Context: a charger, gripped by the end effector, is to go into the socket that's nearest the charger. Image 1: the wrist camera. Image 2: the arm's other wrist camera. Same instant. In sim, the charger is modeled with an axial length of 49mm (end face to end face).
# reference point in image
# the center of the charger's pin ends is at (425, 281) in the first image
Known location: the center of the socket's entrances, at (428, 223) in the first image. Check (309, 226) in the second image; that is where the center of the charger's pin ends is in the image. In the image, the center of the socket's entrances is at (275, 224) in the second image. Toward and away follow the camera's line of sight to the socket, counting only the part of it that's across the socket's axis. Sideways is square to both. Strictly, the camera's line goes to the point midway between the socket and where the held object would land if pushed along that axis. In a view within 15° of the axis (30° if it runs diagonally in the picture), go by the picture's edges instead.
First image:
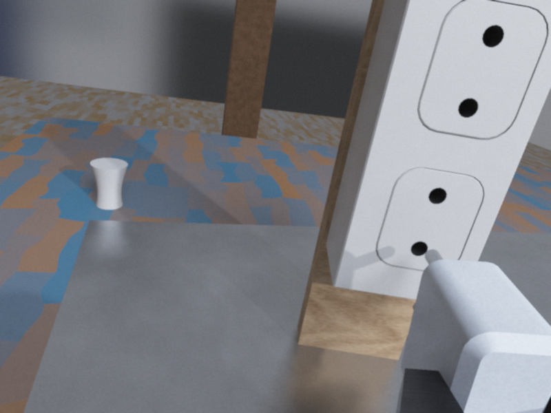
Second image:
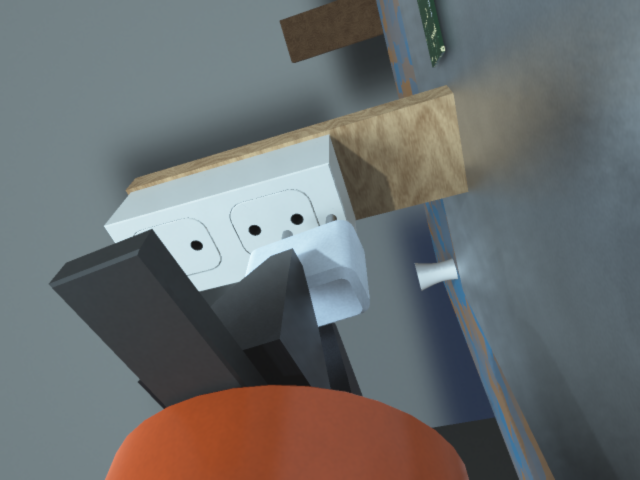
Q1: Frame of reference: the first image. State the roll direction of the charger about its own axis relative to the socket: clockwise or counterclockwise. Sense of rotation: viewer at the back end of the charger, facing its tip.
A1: counterclockwise
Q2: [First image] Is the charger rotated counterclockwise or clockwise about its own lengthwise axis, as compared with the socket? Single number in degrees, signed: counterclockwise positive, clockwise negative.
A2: 6
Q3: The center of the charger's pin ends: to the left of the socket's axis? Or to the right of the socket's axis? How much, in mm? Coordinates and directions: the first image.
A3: left, 10.0 mm
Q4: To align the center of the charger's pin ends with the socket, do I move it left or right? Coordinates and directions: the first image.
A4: right
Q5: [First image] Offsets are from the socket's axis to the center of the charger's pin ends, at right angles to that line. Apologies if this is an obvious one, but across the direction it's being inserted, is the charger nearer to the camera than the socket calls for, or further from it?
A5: further
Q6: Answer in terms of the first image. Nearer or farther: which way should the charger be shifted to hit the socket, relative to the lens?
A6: Nearer
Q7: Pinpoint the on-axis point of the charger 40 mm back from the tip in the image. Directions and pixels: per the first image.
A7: (479, 382)
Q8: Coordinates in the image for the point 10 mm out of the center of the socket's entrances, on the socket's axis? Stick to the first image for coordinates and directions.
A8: (438, 237)
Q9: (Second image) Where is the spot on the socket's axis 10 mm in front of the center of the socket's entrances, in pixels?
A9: (273, 237)
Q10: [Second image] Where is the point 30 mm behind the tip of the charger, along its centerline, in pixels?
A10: (305, 272)
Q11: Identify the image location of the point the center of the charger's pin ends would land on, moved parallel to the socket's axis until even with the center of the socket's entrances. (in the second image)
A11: (310, 213)
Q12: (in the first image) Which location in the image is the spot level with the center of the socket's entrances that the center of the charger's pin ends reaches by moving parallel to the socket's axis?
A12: (416, 264)
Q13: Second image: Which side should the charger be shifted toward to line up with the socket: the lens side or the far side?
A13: the far side
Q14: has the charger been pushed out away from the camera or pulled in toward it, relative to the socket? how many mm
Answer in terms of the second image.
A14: pulled in toward the camera, 7.6 mm
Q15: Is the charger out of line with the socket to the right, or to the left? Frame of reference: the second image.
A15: right
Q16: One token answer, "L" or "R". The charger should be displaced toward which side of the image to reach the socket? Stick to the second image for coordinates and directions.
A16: L
